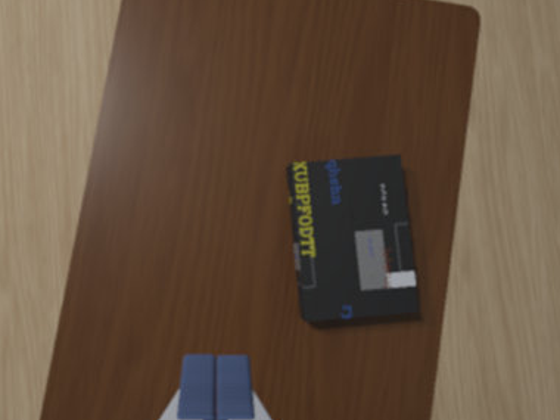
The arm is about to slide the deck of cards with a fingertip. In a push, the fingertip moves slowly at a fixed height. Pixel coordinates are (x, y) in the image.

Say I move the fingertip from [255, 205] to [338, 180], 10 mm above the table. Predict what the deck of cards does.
It slides, and turns clockwise by about 35° (seen from above).
